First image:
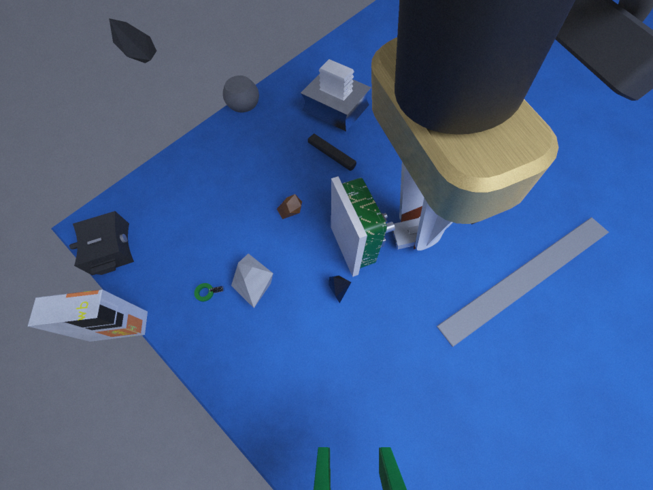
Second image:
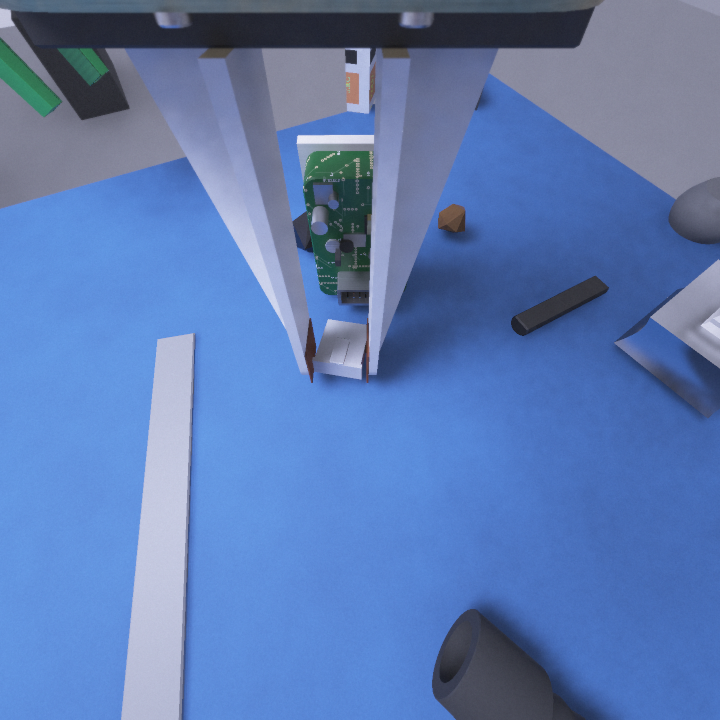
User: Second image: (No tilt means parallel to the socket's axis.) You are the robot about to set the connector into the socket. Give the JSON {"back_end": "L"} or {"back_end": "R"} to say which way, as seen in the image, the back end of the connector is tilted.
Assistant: {"back_end": "L"}
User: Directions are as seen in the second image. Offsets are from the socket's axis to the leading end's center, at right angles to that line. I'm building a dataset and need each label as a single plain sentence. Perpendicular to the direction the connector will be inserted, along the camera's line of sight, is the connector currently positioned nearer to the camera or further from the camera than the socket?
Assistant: It is positioned further from the camera.
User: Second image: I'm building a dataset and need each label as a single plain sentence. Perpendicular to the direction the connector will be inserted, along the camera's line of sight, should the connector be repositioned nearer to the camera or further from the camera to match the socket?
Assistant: It should be repositioned nearer to the camera.
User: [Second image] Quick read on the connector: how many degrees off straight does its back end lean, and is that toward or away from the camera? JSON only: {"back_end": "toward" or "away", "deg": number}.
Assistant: {"back_end": "toward", "deg": 9}
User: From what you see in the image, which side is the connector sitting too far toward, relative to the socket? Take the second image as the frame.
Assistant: The left
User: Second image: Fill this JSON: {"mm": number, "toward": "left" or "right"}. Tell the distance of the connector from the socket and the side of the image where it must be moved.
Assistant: {"mm": 7, "toward": "right"}
